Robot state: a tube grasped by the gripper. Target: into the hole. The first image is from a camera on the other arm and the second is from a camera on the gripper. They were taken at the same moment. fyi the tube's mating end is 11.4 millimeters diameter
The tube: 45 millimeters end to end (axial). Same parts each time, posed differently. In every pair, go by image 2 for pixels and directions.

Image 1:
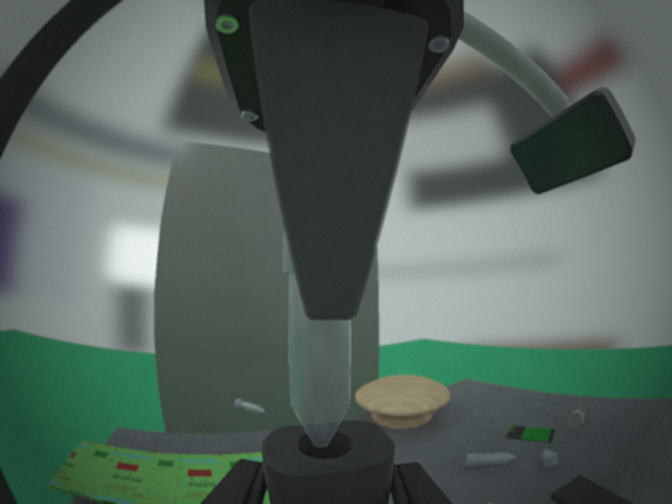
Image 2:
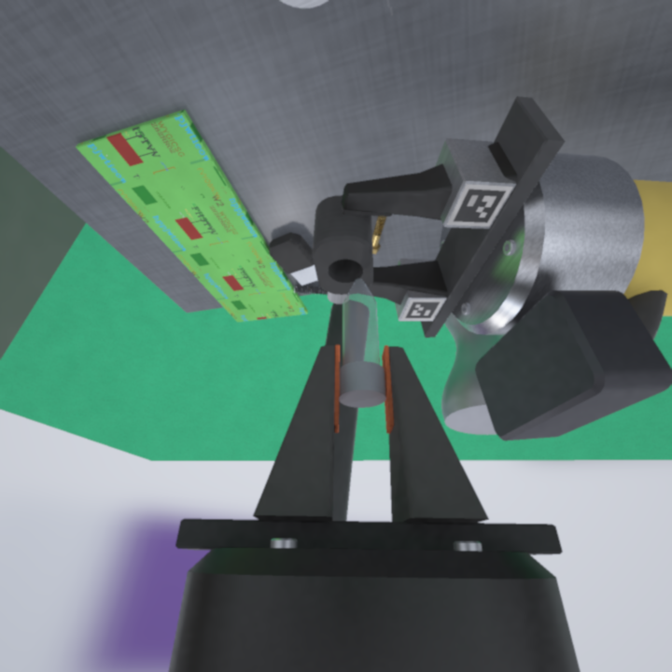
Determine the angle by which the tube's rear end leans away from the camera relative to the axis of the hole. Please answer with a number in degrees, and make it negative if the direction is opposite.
0
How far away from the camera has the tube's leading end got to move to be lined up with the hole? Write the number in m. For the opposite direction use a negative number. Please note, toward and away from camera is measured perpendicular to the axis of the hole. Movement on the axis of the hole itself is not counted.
-0.001
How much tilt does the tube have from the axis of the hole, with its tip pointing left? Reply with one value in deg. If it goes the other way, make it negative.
1
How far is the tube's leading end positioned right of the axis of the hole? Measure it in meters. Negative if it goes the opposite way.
0.005
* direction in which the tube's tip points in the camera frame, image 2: [0.01, -0.85, 0.53]

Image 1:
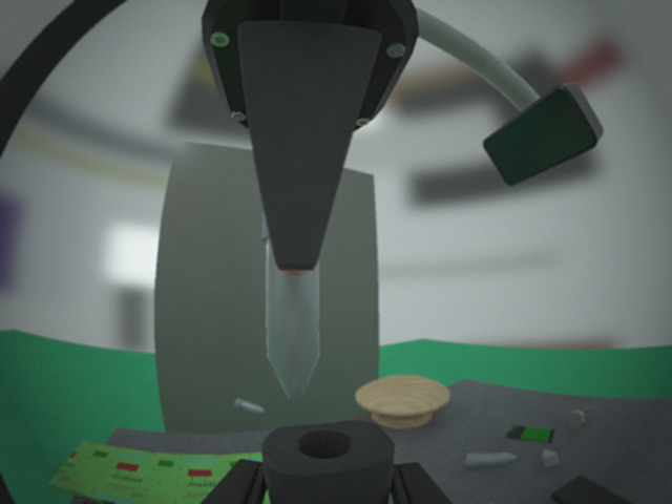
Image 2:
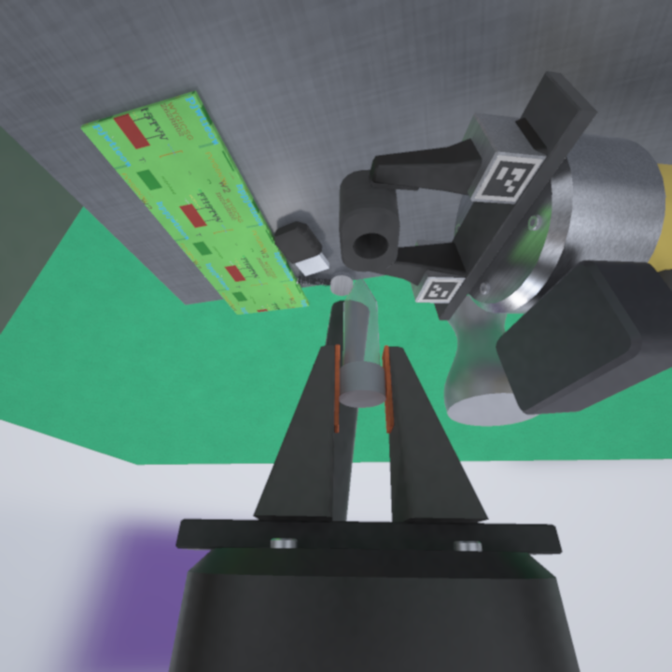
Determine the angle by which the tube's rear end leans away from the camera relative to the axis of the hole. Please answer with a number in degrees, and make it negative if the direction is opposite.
0
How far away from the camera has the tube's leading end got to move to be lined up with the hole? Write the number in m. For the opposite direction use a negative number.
-0.006
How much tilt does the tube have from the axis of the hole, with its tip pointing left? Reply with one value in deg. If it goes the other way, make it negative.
0
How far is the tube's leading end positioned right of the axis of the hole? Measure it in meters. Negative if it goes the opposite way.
-0.004
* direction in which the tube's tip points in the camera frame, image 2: [0.02, -0.85, 0.53]

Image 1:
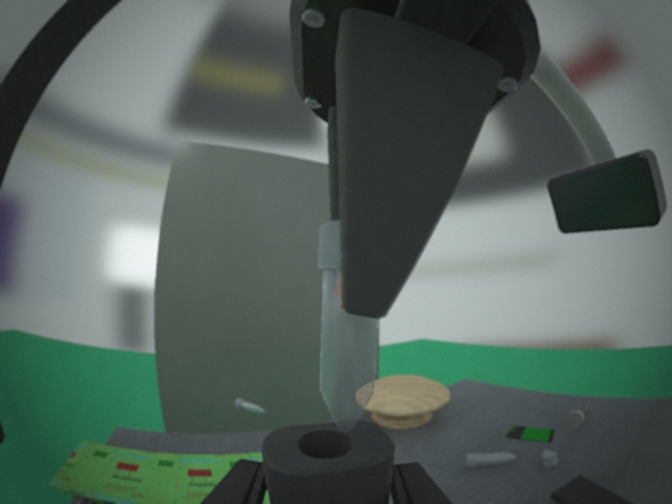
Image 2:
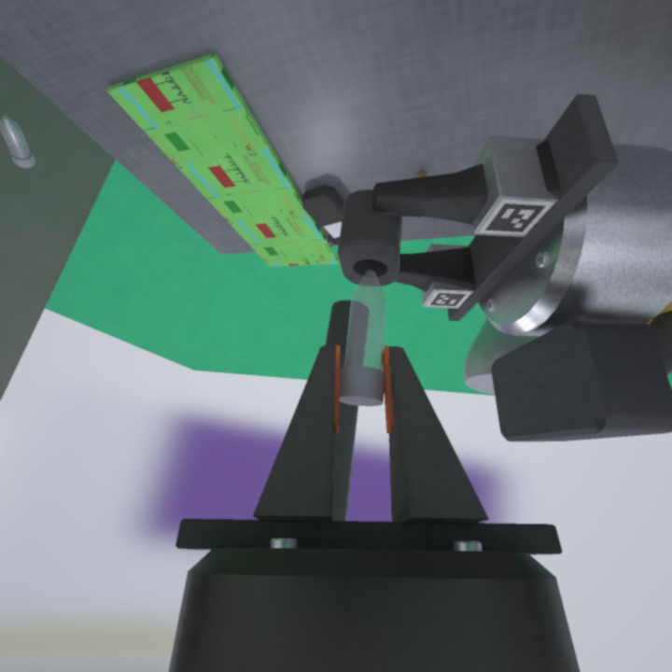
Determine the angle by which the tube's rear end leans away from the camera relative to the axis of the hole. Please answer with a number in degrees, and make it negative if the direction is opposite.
-2
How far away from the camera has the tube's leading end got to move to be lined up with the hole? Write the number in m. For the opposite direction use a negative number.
0.005
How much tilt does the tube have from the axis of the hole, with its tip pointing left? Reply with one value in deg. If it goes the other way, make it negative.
1
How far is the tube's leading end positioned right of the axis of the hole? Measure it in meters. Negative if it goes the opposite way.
0.000
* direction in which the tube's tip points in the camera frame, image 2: [0.11, -0.93, 0.36]

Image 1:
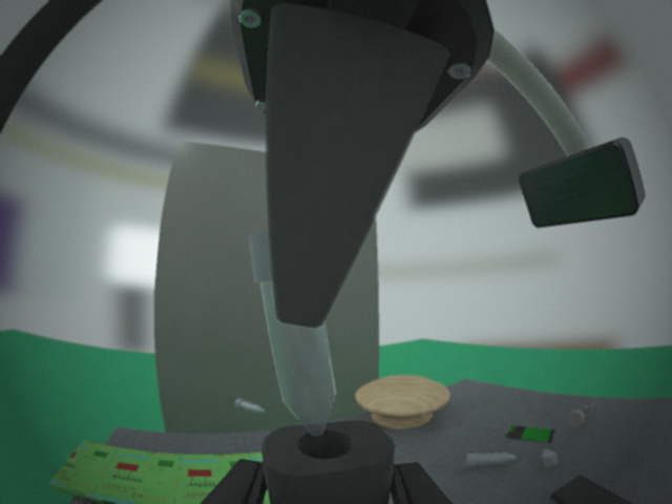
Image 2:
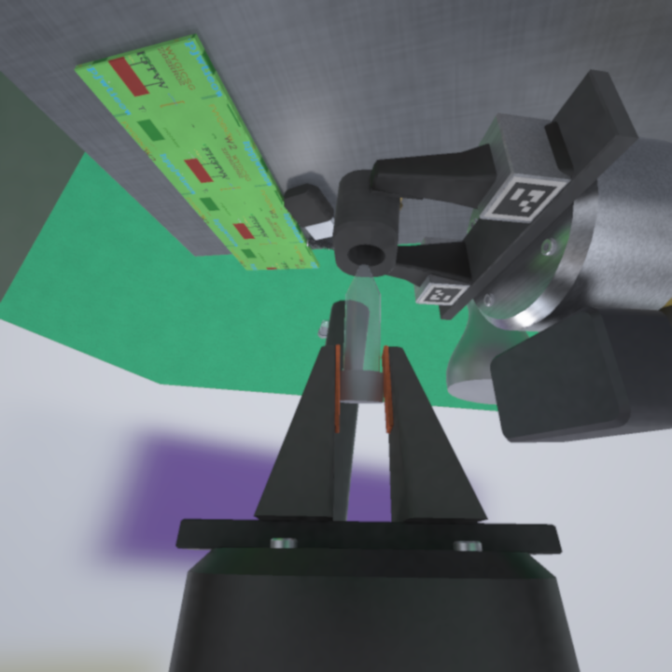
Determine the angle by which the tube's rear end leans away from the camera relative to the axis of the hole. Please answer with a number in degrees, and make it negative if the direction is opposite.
8
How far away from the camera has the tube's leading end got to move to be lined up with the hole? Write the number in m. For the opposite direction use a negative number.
-0.002
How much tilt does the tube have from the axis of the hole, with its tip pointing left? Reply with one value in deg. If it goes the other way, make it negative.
3
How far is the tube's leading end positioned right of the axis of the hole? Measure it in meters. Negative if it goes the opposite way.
0.000
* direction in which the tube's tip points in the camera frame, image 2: [0.04, -0.97, 0.24]

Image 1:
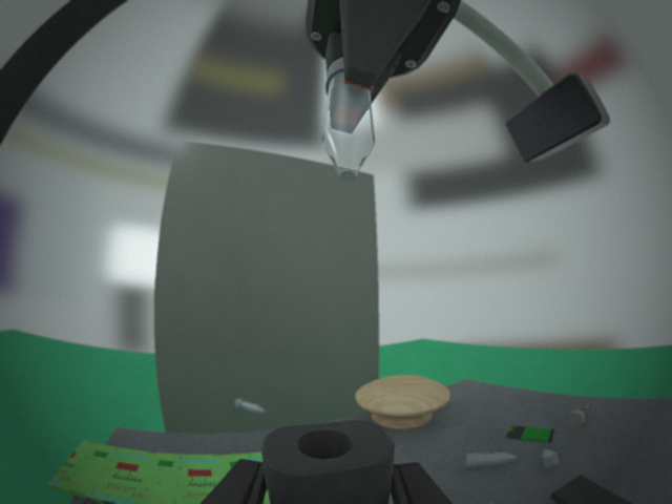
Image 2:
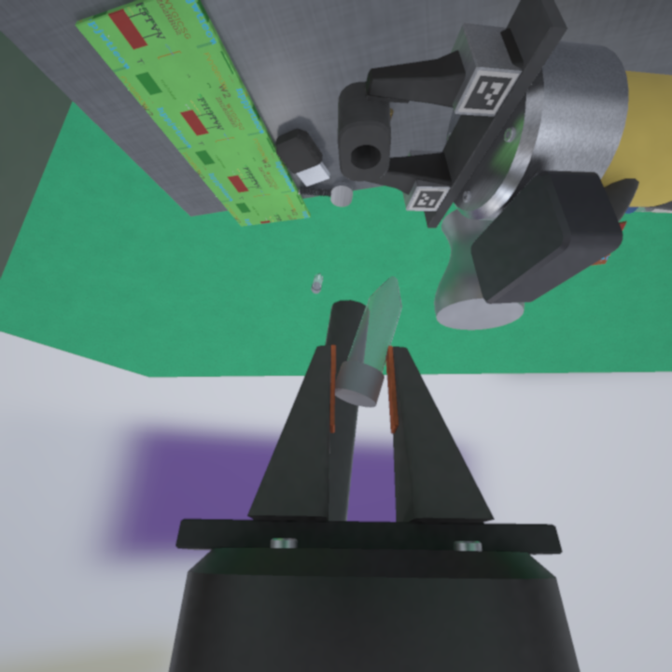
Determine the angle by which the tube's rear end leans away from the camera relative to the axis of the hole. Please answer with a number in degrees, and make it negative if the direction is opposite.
-9
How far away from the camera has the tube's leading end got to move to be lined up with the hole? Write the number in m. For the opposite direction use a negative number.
0.003
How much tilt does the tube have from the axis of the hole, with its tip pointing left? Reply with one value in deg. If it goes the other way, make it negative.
-17
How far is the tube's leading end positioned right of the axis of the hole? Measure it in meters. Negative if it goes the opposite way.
0.009
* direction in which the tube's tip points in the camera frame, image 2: [0.32, -0.86, 0.40]
